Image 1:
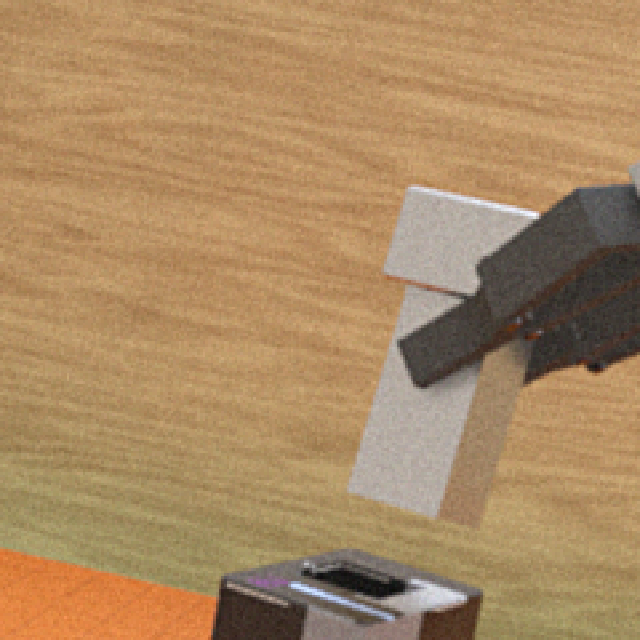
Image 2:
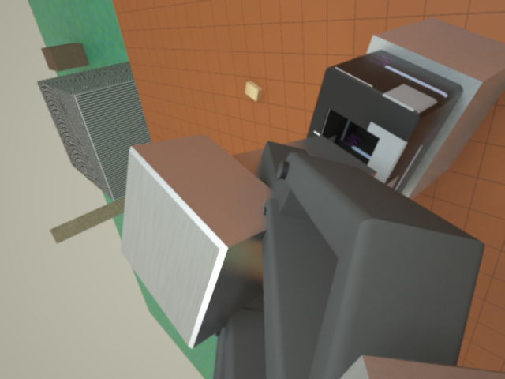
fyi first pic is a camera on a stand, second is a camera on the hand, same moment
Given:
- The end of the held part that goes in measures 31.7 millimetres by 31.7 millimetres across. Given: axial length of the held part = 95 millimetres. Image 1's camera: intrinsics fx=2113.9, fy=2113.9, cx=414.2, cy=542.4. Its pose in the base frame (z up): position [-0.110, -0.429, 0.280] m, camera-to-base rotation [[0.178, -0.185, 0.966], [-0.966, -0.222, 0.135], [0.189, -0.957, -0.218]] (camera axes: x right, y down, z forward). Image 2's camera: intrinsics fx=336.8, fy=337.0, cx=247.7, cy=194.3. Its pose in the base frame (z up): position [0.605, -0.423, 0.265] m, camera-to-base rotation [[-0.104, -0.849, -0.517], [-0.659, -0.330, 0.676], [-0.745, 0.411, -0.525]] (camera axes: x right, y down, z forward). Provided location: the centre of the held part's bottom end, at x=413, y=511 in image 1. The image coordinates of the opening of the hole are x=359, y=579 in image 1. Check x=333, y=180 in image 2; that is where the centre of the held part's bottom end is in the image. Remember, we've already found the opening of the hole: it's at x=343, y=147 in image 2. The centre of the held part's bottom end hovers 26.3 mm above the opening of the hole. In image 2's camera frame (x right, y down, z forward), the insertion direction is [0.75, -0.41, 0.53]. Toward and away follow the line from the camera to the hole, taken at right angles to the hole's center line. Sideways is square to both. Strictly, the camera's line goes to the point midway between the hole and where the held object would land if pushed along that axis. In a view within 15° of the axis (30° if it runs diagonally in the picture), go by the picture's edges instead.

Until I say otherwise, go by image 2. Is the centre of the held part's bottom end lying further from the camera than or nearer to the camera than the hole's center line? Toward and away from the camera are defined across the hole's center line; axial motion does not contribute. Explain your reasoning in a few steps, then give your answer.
Image 2: tip at x=333, y=180, hole at x=343, y=147
Image 1: tip at x=413, y=511, hole at x=359, y=579
Let g be the gap along the axis, d the offset away from image 2's camera, and s the offset downward in image 2
s ≈ 11.6 mm
In image 2 it looks 11.4 mm out along the axis: 0.65 g + 0.76 d - 0.04 s = 11.4
In image 1 it looks 24.0 mm out along the axis: 0.97 g - 0.13 d - 0.2 s = 24.0
Solving: g = 26.2 mm, d = -6.8 mm
Final answer: nearer
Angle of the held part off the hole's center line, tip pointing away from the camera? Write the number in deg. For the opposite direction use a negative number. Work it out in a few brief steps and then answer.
If it were straight, the held part would be seen about 45° from end-on
It's seen about 34° from end-on
Its tail end leans 45 - 34 = 11° nearer to the camera, so its tip points further from the camera
Final answer: 11
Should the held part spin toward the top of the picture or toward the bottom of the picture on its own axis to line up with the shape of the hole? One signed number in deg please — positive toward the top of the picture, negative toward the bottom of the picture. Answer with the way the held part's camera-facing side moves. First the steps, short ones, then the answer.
Across its tip, its midline runs from x=308, y=162 to x=360, y=200
Matched to the hole, that would run from x=308, y=162 to x=360, y=200
So it's rolled about 0°
Final answer: 0
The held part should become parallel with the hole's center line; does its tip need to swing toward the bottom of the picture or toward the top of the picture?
up
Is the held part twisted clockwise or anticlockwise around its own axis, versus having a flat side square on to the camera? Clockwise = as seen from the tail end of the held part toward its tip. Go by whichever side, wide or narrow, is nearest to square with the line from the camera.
anticlockwise
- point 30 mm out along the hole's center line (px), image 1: x=377, y=488
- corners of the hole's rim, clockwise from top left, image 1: x=289, y=571, x=342, y=560, x=428, y=587, x=378, y=601
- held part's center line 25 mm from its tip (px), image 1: x=436, y=433
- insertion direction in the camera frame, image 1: [-0.19, 0.96, 0.22]
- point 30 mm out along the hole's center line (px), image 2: x=306, y=168
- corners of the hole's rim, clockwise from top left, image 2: x=328, y=107, x=380, y=138, x=357, y=186, x=313, y=155
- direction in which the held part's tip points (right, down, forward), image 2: [0.70, -0.24, 0.67]
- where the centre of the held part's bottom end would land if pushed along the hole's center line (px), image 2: x=364, y=160
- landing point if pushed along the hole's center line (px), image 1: x=397, y=591
